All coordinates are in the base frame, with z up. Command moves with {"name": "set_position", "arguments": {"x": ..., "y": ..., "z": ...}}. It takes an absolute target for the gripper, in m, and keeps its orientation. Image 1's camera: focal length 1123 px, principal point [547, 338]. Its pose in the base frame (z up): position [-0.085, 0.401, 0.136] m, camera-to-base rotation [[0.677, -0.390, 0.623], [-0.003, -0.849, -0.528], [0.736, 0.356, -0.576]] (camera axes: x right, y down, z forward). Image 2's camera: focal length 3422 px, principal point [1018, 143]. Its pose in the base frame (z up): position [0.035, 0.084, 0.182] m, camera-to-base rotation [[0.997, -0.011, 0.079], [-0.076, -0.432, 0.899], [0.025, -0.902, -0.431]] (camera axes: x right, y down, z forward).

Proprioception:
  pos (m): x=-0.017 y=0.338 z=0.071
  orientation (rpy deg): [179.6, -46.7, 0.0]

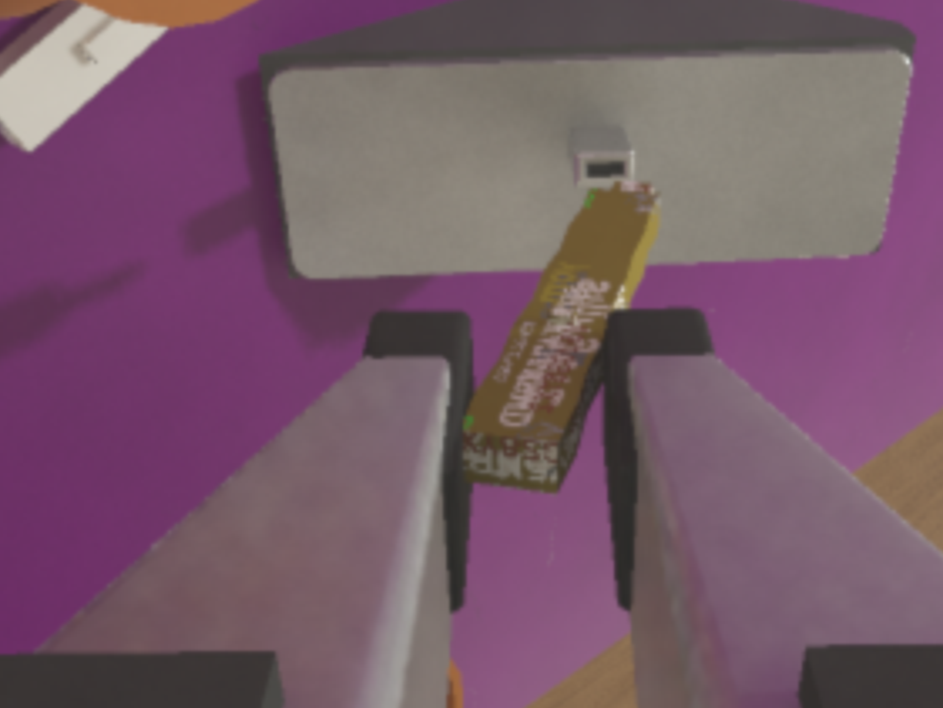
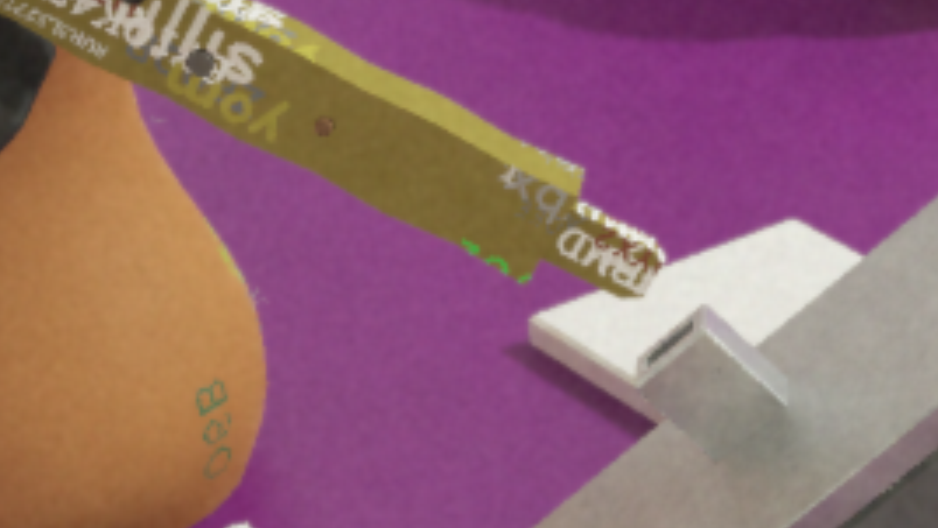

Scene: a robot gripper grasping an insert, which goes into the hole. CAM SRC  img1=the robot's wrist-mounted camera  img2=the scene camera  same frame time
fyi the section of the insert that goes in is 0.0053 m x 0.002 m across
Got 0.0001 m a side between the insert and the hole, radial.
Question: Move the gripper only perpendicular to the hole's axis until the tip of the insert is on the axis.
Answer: {"name": "set_position", "arguments": {"x": -0.020, "y": 0.338, "z": 0.069}}
